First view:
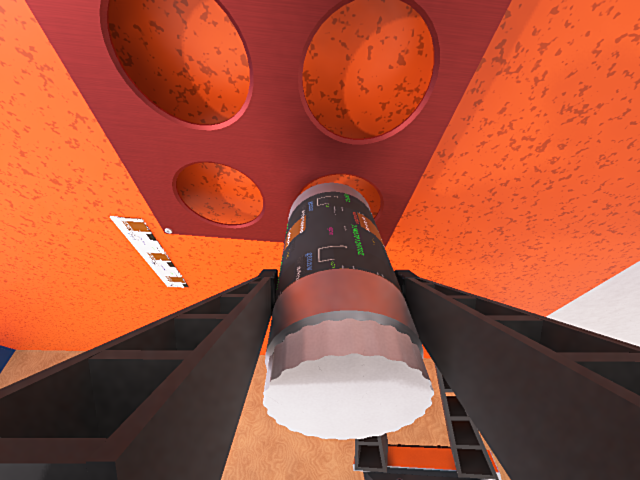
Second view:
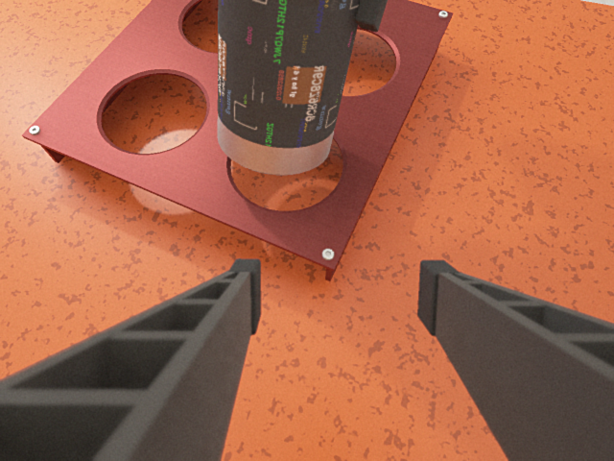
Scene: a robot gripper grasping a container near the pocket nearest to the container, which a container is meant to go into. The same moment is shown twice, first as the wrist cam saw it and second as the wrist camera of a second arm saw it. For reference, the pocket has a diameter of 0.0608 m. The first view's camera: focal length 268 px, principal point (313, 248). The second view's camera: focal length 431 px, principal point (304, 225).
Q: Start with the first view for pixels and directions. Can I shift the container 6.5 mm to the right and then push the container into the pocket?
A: No. Tilt the container's rear end 3.2° to the left and 19.8° away from the viewer, pivoting on its leading end. Then make that move, and push it straight in.
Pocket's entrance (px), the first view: (338, 209)
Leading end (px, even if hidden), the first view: (329, 220)
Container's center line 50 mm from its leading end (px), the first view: (333, 264)
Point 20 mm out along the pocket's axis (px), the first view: (339, 230)
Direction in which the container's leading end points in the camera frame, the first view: [0.00, -0.57, 0.82]
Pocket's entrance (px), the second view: (286, 160)
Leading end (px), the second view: (274, 142)
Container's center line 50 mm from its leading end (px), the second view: (285, 46)
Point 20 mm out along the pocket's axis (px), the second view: (285, 136)
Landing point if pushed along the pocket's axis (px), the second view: (275, 156)
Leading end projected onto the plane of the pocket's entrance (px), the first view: (329, 208)
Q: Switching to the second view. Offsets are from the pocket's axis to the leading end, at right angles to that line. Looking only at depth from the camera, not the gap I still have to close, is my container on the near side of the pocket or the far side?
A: It's on the far side.
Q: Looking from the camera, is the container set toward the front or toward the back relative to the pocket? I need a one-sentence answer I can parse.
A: It is set toward the back.
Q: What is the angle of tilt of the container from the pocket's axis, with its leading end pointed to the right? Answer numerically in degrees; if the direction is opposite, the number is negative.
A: -10.4
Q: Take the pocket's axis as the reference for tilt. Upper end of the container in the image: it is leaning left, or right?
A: right
